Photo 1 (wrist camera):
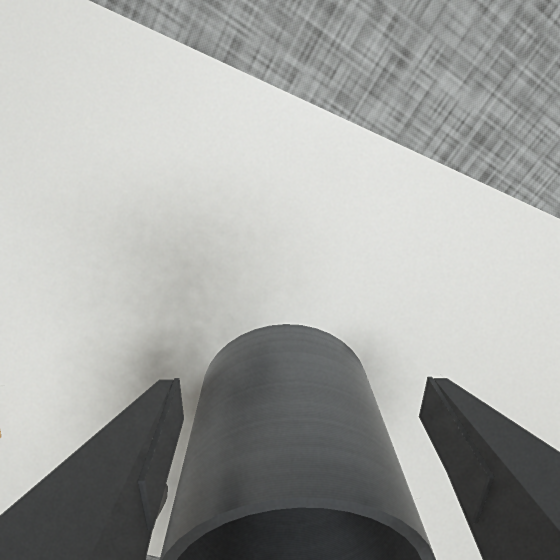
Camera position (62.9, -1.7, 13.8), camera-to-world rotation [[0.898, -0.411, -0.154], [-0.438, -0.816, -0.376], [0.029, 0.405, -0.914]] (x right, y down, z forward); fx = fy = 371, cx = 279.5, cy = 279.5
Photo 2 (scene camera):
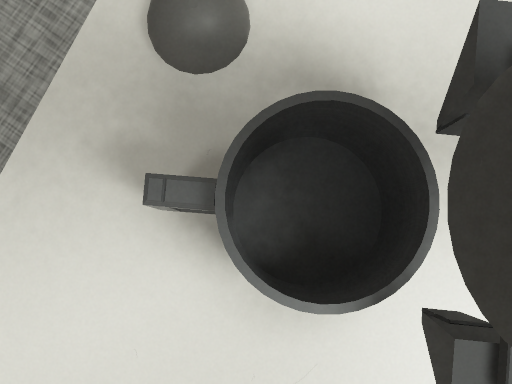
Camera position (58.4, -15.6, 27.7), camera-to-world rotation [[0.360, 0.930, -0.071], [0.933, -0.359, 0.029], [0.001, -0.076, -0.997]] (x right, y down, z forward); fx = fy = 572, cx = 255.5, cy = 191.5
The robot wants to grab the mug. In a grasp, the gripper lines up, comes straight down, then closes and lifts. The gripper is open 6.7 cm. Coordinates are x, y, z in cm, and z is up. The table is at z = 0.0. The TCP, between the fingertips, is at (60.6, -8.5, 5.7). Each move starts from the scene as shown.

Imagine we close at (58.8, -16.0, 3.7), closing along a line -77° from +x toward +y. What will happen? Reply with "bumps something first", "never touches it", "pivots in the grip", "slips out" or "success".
success

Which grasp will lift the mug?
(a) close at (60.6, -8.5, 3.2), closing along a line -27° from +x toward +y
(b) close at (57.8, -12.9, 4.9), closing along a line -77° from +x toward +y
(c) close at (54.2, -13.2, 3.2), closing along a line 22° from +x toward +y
(c)

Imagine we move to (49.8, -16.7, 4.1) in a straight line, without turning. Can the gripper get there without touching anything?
No

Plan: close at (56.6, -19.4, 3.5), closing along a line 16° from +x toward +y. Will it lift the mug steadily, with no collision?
No

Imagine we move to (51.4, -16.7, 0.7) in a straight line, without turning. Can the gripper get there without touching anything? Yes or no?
No

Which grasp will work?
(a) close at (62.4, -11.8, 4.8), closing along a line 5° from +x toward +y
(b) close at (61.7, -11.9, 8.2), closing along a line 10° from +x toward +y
(a)

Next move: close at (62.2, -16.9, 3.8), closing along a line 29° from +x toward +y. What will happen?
The fingers miss it, and close on air.

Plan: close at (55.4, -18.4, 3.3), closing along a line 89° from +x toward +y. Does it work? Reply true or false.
false
